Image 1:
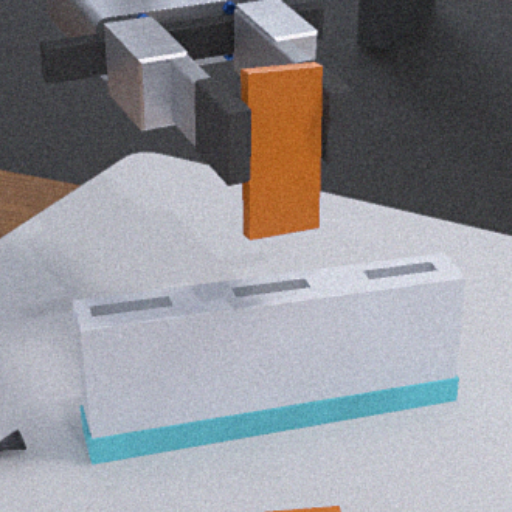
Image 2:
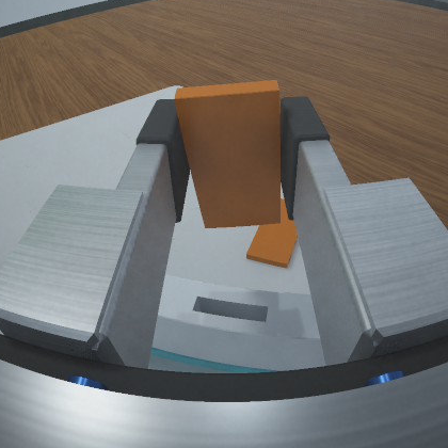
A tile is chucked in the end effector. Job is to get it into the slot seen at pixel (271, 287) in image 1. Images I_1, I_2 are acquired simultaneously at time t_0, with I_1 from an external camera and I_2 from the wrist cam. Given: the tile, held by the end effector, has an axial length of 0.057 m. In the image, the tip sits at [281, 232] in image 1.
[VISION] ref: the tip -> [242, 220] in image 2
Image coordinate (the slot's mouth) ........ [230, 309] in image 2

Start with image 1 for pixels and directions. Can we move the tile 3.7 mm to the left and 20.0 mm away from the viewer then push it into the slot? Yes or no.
No. Swing the tile's back end 6° toward the viewer, pivoting on its tip. Roll it 12° clockwise, as seen from its back end. Then make that move, and push it straight in.
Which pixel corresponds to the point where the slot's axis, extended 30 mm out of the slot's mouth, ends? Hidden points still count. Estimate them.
[271, 215]
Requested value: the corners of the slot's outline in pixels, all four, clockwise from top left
[231, 287], [305, 278], [310, 287], [236, 297]
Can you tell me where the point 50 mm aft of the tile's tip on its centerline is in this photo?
[282, 88]
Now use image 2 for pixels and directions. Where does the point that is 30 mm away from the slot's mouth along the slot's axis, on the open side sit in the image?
[225, 270]
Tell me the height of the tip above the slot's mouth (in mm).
34.0 mm
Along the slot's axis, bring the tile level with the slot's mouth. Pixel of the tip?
[244, 270]
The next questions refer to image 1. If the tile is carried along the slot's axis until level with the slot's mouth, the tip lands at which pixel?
[281, 315]
